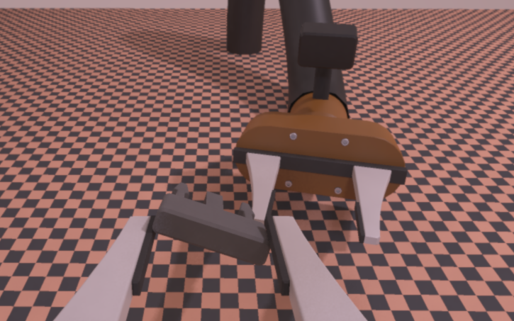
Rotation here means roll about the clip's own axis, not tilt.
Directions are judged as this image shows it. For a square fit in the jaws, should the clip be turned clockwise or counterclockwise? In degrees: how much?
counterclockwise, 18.3 deg
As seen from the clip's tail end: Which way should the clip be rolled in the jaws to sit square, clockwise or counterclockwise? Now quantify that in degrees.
counterclockwise, 18.3 deg
